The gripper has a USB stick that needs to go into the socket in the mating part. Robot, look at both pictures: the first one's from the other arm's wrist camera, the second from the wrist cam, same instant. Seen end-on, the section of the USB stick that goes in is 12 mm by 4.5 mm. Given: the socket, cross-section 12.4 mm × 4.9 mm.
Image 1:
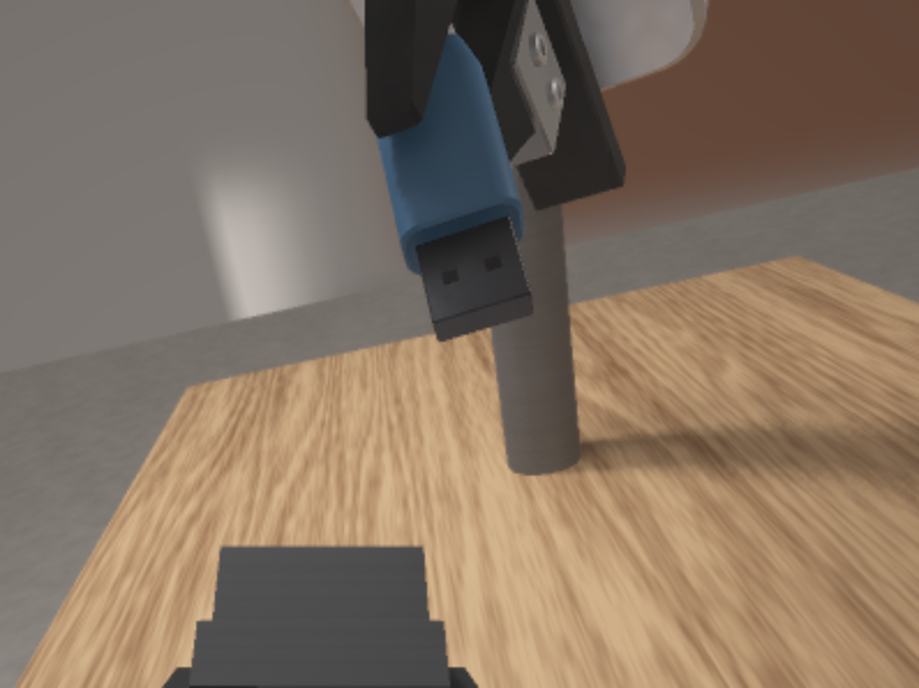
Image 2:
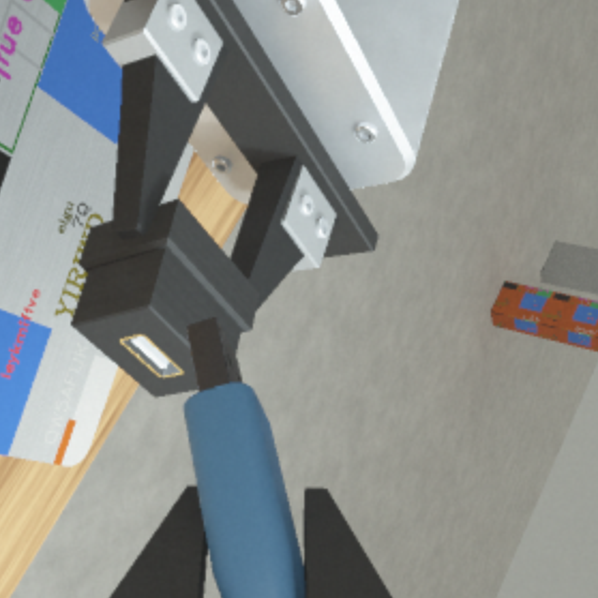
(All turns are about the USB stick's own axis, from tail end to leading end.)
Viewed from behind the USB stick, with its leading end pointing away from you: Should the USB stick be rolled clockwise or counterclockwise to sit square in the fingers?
clockwise
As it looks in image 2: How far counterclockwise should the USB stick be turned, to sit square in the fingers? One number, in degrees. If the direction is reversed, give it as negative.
-13.3
